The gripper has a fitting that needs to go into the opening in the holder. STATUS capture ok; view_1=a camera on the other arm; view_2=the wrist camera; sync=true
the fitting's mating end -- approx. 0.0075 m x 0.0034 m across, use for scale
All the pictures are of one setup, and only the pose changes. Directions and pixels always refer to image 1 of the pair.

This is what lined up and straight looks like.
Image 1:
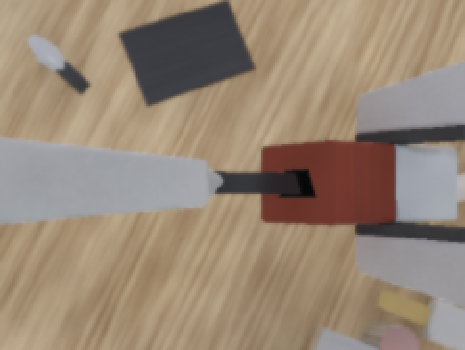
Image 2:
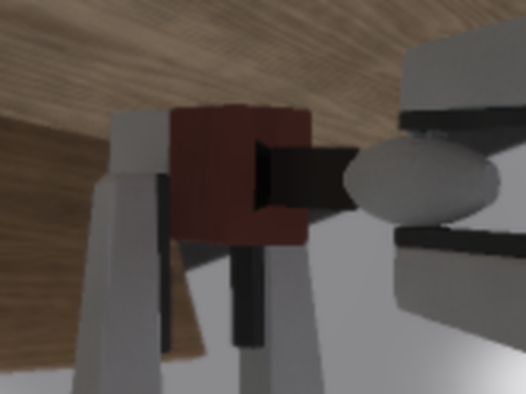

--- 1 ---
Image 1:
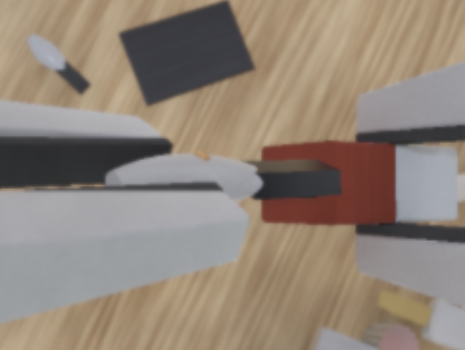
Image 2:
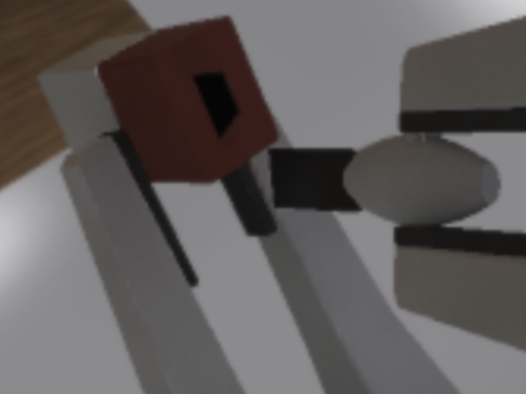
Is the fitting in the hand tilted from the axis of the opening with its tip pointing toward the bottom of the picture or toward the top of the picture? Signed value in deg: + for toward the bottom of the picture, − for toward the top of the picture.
-2.4

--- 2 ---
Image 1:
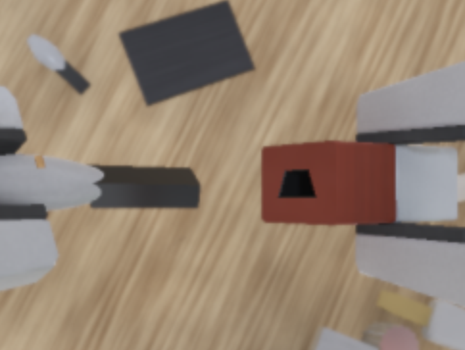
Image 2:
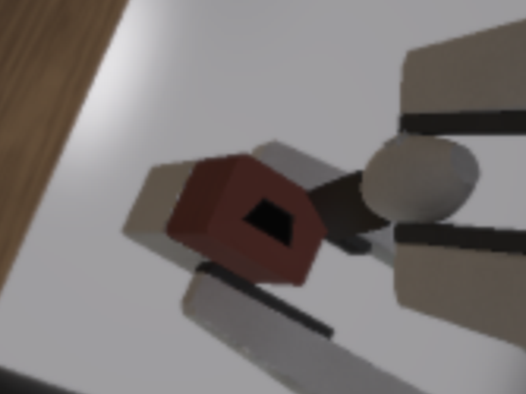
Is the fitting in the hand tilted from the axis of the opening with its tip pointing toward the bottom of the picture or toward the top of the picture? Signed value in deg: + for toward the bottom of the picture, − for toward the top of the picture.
+0.7

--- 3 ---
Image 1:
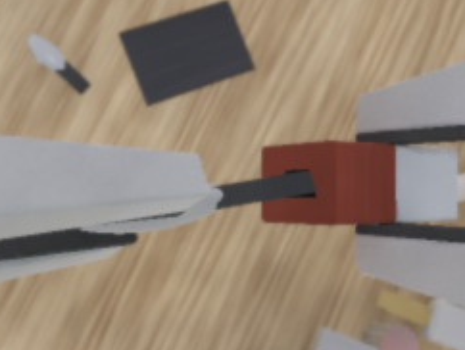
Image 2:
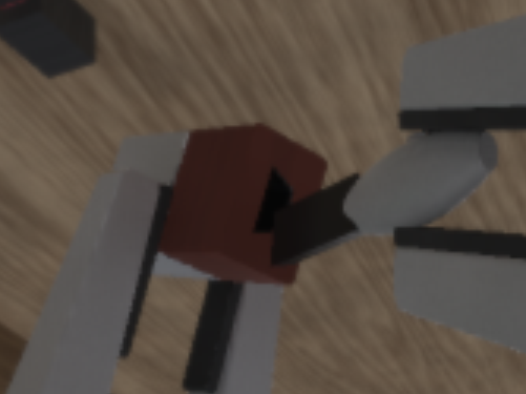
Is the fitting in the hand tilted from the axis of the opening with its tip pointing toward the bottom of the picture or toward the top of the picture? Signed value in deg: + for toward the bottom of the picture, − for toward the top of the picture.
-8.9
